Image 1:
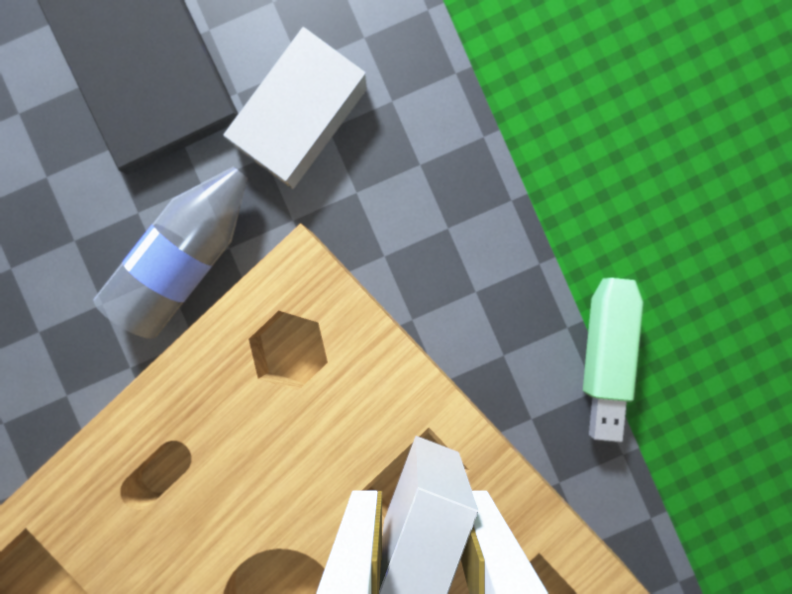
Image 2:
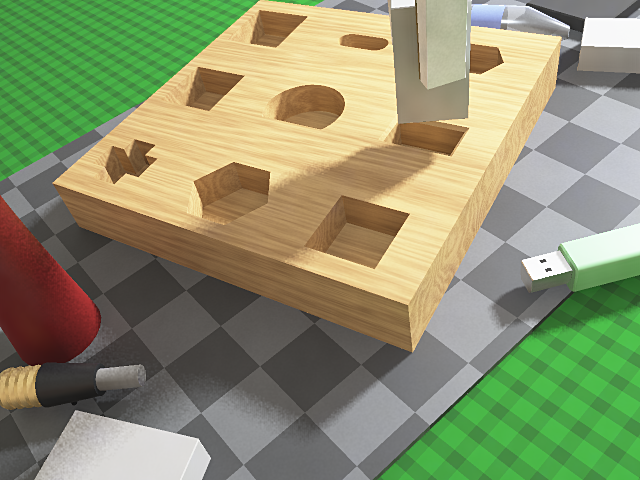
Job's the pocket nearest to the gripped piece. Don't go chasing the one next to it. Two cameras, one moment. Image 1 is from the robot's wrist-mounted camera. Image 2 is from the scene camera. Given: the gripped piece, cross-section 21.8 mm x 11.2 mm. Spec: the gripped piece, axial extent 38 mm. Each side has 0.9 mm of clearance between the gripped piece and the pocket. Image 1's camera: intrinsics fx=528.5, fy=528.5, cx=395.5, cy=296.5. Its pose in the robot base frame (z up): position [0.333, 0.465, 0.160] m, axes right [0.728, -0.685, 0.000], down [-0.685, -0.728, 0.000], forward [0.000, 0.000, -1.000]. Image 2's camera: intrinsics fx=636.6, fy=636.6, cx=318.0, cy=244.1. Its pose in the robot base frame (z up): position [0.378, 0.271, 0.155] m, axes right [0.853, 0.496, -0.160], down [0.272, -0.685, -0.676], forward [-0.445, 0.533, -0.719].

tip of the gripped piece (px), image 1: (421, 485)
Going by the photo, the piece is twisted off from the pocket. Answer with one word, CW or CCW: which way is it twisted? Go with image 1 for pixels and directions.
CCW
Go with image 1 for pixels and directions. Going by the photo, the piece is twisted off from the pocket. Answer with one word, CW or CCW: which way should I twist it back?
CW
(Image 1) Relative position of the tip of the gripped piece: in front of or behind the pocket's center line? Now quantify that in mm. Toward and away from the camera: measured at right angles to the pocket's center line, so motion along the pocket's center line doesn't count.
in front, 2.4 mm
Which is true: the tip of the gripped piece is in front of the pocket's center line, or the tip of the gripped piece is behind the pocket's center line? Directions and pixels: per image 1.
in front
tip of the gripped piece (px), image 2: (431, 111)
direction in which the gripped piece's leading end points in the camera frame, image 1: [0.03, 0.03, 1.00]
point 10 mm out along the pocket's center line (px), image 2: (422, 109)
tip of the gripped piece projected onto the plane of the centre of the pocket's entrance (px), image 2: (432, 134)
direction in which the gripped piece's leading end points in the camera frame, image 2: [0.14, 0.70, 0.70]
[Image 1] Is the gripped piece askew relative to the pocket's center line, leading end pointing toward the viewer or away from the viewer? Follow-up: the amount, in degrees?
away, 2 degrees
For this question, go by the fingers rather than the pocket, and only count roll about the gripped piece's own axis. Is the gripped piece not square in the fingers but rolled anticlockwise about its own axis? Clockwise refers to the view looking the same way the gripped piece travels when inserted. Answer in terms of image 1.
no
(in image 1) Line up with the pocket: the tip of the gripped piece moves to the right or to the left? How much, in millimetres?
left, 2.1 mm
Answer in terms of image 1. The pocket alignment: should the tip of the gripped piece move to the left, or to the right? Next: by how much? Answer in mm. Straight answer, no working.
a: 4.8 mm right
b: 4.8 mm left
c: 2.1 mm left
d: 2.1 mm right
c
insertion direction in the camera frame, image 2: [0.16, 0.68, 0.72]
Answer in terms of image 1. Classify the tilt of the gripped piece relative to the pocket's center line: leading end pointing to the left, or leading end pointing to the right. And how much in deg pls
right, 1 degree
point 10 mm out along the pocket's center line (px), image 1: (413, 497)
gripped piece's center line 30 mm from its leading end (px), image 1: (424, 538)
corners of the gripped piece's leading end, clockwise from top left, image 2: (397, 104), (465, 99), (468, 119), (397, 124)
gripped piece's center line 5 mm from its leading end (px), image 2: (431, 98)
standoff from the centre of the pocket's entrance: 9.2 mm
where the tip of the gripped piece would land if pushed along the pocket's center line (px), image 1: (419, 473)
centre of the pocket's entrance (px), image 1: (412, 483)
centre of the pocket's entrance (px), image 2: (423, 134)
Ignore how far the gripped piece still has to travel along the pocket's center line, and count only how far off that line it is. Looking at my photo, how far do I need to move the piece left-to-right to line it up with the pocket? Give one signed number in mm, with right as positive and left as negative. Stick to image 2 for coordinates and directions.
-3.1 mm
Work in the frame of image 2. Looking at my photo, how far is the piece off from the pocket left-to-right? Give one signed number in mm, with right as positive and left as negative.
+3.1 mm
